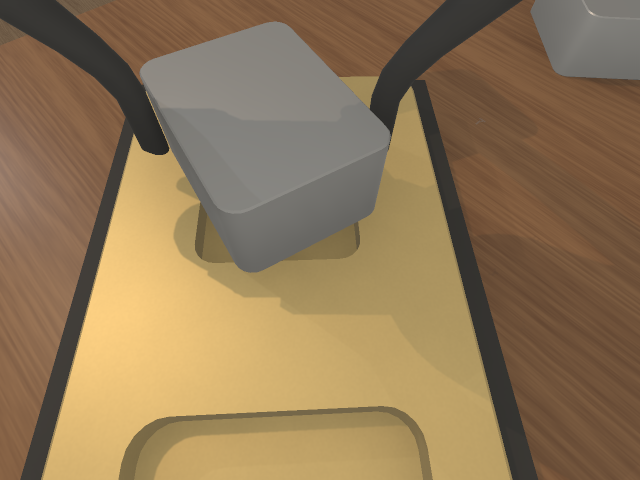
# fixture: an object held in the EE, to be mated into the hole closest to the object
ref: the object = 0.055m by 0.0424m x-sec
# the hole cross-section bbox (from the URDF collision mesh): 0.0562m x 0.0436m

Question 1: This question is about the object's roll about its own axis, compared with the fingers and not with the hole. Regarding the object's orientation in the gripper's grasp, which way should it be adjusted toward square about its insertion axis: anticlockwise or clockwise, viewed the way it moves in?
Clockwise
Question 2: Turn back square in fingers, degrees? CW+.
+31.4°
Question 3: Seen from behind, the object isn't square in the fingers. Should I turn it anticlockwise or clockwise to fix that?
clockwise
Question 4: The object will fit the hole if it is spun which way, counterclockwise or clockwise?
clockwise
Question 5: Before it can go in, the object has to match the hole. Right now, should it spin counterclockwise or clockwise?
clockwise
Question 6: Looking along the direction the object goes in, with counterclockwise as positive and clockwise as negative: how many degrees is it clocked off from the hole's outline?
28.6°
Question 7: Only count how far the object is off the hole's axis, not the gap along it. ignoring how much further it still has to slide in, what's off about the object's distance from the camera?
it's too far
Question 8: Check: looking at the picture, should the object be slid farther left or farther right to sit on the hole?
Farther right
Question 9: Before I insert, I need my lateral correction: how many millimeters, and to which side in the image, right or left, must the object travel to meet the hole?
2.7 mm, right
